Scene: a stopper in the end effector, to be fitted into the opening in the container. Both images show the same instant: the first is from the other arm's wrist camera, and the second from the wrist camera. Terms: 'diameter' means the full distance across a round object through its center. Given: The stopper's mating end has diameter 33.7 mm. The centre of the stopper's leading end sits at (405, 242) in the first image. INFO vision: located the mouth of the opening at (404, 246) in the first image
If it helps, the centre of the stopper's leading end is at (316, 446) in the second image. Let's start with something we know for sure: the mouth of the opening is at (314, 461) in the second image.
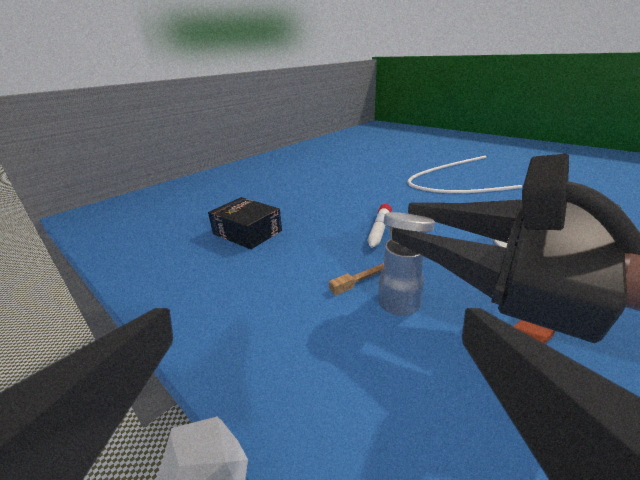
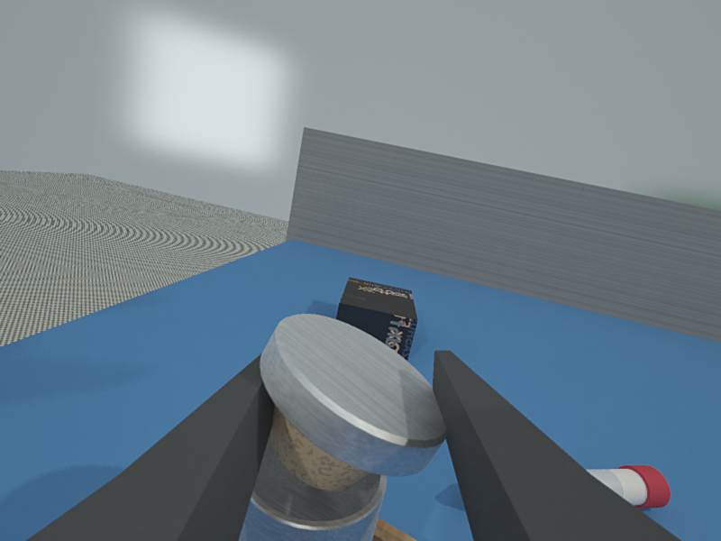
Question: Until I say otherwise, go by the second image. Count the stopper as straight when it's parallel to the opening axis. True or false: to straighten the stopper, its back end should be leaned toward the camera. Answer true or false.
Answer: true

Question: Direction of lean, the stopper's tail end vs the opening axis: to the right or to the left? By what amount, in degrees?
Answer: 18° right

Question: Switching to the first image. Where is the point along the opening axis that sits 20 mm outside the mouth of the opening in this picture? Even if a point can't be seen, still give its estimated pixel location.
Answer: (406, 228)

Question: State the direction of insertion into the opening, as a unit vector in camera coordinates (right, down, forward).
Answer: [0.04, 0.86, 0.51]

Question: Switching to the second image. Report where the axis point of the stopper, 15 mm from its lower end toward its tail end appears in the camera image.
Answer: (345, 400)

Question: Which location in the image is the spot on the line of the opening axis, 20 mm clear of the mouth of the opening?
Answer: (328, 393)

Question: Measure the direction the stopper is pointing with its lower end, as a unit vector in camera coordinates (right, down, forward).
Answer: [-0.50, 0.85, 0.19]

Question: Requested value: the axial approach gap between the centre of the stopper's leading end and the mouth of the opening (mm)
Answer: 4.2

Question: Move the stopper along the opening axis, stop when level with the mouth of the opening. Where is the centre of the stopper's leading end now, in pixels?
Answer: (314, 460)

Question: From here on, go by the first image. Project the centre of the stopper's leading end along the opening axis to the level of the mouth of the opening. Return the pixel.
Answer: (404, 246)

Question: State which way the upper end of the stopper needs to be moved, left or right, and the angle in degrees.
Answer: Left, 4 degrees

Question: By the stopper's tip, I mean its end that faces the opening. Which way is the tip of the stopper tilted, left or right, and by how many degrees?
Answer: Left, 4 degrees

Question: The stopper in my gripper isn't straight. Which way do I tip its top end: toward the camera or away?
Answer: Toward the camera.

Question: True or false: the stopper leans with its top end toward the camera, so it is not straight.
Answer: False
